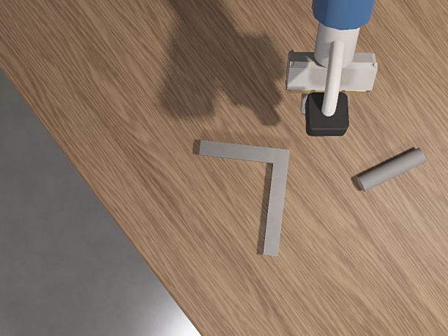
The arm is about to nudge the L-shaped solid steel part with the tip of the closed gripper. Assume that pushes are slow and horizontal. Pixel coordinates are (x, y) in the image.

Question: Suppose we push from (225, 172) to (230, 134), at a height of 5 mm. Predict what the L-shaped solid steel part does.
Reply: It slides, and turns clockwise by about 25° (seen from above).
